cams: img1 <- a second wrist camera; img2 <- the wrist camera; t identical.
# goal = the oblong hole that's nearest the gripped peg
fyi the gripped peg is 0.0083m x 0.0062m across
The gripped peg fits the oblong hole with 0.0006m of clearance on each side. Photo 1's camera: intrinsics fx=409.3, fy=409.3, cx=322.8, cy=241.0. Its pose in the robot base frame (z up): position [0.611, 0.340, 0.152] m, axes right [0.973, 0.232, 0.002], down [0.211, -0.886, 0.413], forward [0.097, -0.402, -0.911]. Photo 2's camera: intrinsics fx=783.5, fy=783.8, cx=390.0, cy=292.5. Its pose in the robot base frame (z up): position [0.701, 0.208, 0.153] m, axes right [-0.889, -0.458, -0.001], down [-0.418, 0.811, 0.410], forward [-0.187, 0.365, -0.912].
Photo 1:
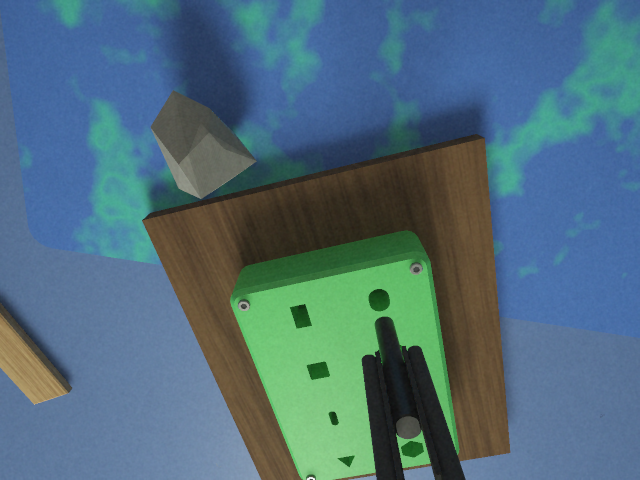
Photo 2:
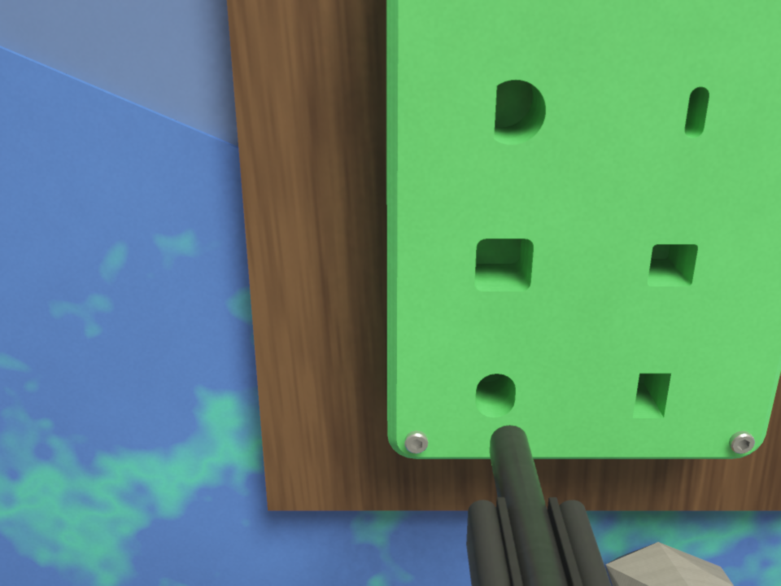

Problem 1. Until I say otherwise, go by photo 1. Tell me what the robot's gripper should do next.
It's lined up and straight, so guide it straight in.
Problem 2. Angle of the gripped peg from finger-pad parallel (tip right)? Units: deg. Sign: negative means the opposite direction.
0
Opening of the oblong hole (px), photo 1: [379, 300]
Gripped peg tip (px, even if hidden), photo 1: [384, 326]
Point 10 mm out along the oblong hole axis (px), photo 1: [383, 316]
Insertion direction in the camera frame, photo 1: [0.00, -0.41, 0.91]
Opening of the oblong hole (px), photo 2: [495, 395]
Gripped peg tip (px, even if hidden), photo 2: [507, 444]
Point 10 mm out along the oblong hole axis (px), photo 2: [502, 426]
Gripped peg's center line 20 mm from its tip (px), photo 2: [526, 525]
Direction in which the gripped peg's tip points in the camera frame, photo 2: [0.00, -0.41, 0.91]
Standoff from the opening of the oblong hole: 15.3 mm
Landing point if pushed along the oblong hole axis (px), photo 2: [496, 396]
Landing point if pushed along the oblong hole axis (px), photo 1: [378, 300]
